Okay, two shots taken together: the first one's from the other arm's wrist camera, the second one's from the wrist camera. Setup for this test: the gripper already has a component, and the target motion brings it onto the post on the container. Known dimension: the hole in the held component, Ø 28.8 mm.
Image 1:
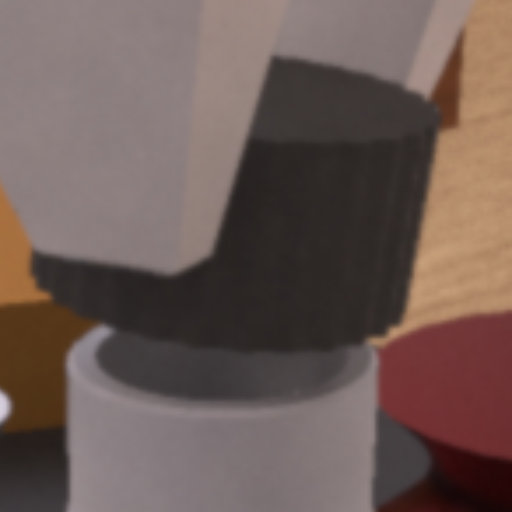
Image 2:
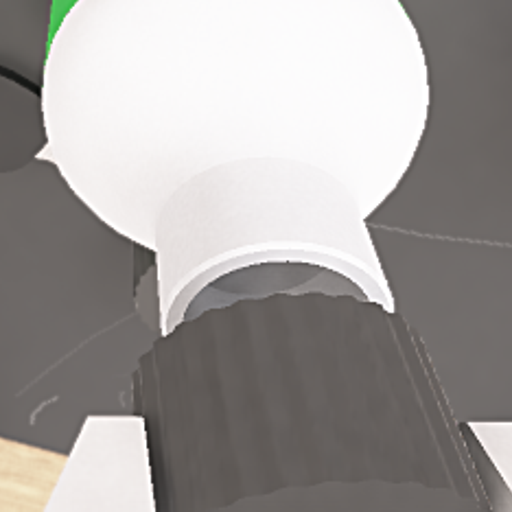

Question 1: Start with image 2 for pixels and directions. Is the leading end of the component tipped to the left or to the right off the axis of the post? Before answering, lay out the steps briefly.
Leading end at (276, 378)
10 mm back along its center line: (299, 474)
If it were straight, that would be at (294, 469)
The difference has a component of 4.2 px to the right
At about 9.93 px/mm, that's 4.2 / 9.93 = 0.4 mm
Its tail end leans asin(0.4 / 10) = 2° that way, so its leading end points to the left
Answer: left
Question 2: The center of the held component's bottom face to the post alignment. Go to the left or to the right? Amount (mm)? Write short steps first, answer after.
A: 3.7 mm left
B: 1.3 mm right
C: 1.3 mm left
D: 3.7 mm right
Leading end at (276, 378), post at (276, 326)
Gap along the axis ≈ 6.8 mm
Pushed straight on, it lands at (265, 326)
Its miss has a component of 10.8 px to the left
Scale that way ≈ 8.42 px/mm
Offset = 10.8 / 8.42 = 1.3 mm
Answer: B
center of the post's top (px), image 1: (221, 353)
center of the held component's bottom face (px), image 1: (216, 286)
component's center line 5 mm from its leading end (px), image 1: (223, 232)
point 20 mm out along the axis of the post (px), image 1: (224, 136)
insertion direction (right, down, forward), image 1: [0.05, 0.90, 0.44]
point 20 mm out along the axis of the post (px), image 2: (314, 503)
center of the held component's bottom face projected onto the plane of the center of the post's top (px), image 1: (215, 357)
